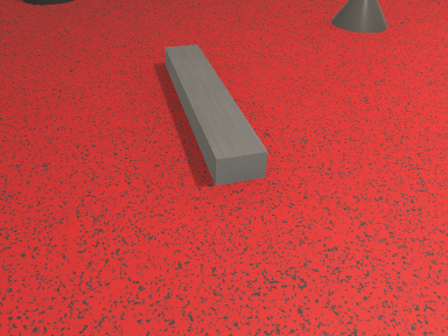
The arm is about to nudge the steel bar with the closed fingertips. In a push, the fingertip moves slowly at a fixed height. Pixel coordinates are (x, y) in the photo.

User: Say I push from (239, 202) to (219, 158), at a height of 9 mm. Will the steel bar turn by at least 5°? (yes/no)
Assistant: no
